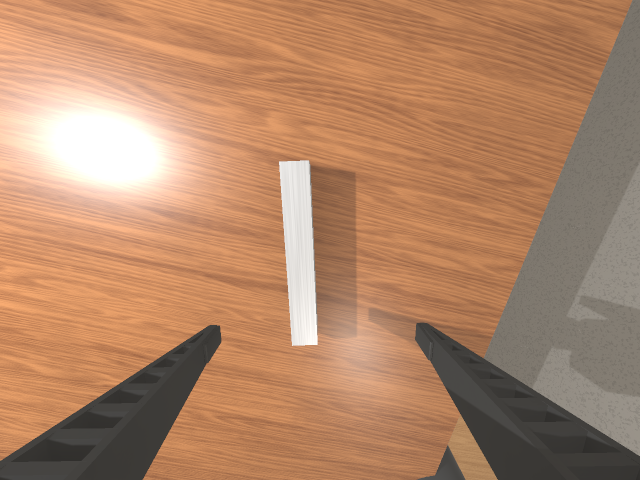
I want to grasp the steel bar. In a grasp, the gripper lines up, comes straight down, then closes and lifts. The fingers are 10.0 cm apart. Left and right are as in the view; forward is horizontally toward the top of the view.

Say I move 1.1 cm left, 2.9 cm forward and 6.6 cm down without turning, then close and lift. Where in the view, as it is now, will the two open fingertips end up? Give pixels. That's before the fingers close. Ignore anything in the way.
(237, 248) and (370, 247)

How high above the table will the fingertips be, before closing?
1.9 cm

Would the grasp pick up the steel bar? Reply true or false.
true
